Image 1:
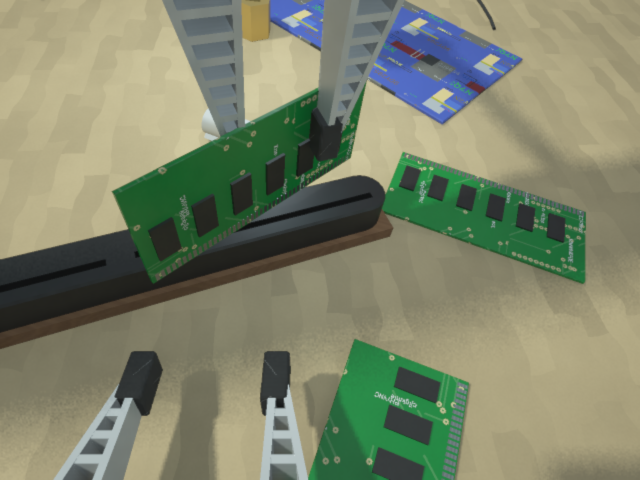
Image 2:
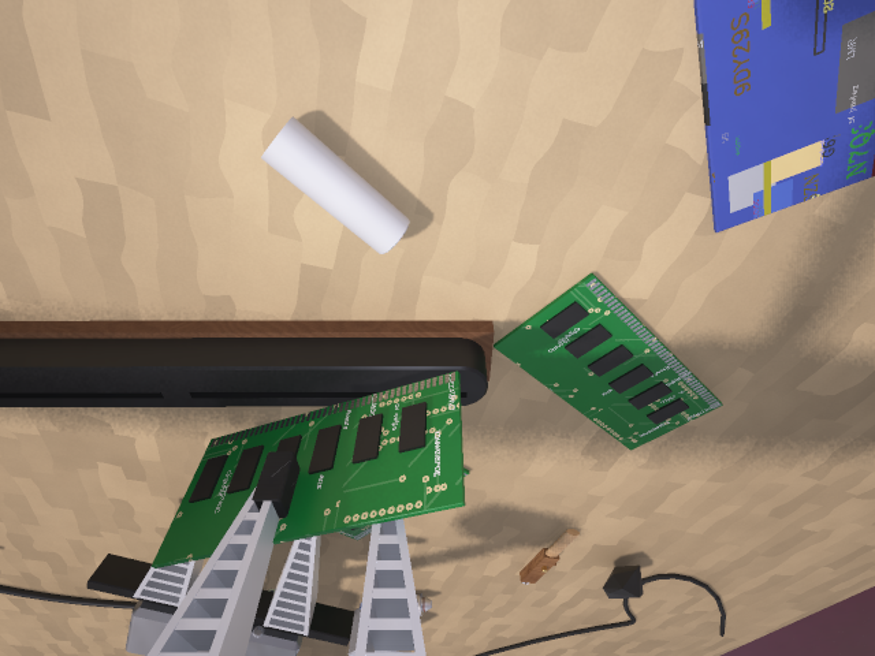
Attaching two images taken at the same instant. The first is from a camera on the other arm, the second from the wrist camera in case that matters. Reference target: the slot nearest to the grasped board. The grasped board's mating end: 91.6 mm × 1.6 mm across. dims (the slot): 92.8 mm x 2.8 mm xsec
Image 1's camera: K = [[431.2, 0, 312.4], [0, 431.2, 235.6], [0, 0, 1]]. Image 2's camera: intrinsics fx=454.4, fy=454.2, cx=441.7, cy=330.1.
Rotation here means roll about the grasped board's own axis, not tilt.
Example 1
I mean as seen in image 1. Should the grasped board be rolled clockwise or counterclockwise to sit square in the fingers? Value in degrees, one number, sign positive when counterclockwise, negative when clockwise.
-22
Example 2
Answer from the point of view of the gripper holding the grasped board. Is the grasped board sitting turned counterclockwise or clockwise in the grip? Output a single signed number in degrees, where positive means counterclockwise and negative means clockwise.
22
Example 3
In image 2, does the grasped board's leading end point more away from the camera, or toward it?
Away
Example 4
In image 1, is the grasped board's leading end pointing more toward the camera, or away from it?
Away
